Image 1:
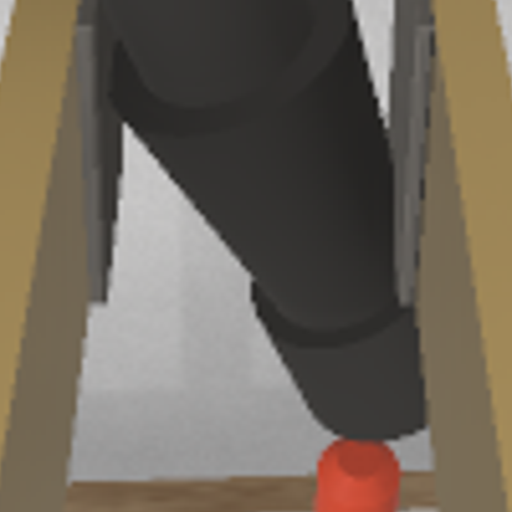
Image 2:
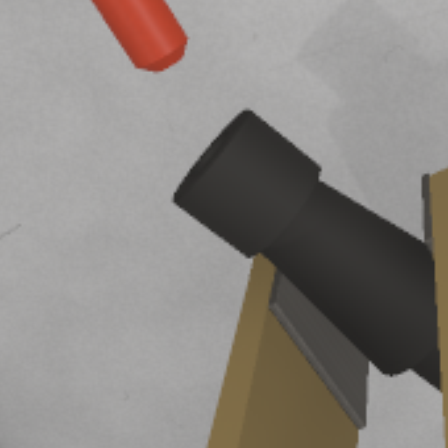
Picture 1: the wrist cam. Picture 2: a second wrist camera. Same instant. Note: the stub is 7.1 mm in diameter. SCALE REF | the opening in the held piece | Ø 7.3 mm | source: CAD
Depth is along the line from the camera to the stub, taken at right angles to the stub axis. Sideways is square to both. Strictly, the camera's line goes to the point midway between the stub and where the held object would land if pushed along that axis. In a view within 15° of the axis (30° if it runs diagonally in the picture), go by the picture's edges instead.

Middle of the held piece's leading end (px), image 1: [390, 361]
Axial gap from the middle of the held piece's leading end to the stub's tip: 12.3 mm
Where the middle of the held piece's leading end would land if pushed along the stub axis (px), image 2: [155, 70]
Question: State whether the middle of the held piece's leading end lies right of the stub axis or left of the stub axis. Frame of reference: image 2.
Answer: Left
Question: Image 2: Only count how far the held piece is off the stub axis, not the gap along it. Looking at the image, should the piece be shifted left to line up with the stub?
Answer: No
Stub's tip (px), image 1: [359, 458]
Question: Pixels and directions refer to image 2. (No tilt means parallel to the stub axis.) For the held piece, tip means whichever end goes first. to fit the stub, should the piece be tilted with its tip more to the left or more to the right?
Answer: right
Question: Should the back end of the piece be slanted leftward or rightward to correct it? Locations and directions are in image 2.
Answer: It should be slanted leftward.
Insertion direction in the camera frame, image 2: [-0.44, -0.82, -0.37]
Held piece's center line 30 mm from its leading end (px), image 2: [387, 291]
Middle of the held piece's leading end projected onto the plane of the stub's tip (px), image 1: [383, 458]
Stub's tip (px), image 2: [169, 64]
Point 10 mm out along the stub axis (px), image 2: [213, 132]
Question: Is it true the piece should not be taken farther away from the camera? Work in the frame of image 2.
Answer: Yes
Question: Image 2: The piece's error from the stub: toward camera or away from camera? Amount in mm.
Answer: Away from camera, 0.8 mm.
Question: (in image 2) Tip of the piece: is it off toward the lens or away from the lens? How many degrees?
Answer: Away from the lens, 9°
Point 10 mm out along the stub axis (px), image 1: [365, 380]
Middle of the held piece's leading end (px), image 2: [209, 153]
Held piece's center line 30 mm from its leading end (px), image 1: [259, 101]
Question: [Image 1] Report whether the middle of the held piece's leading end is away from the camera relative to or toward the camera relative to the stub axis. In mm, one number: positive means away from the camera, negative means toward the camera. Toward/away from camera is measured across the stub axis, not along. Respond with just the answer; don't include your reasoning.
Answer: 0.2
